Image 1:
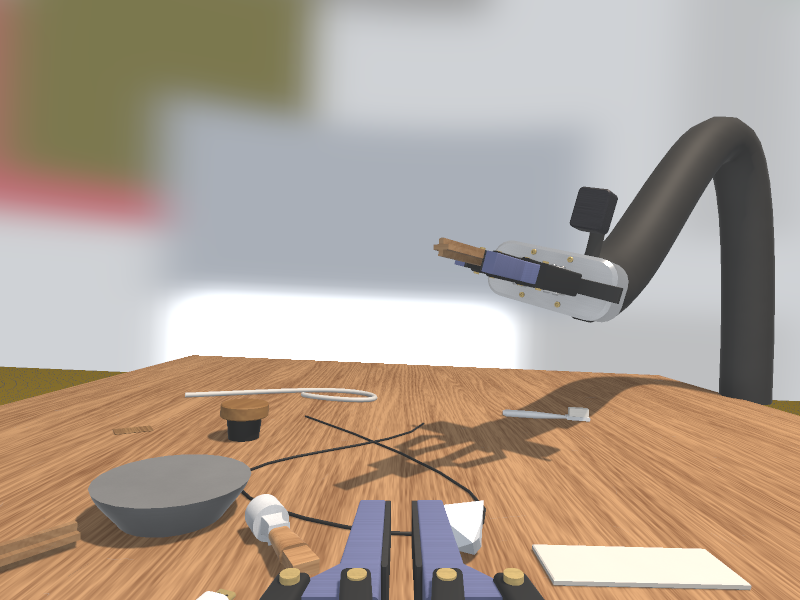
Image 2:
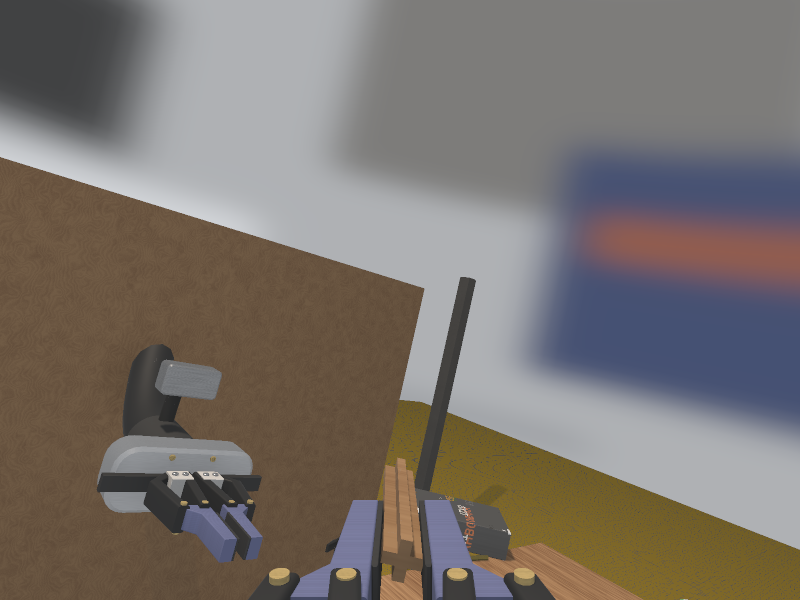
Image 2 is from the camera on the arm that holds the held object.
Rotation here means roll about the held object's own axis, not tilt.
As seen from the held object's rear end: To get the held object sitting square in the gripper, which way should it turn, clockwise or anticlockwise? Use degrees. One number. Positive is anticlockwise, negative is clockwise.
+12.9

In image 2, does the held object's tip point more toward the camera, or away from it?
away

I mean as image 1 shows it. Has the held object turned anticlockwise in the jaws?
yes

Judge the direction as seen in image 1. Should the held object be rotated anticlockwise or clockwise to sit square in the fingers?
clockwise

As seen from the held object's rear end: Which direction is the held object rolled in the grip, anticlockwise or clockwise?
clockwise
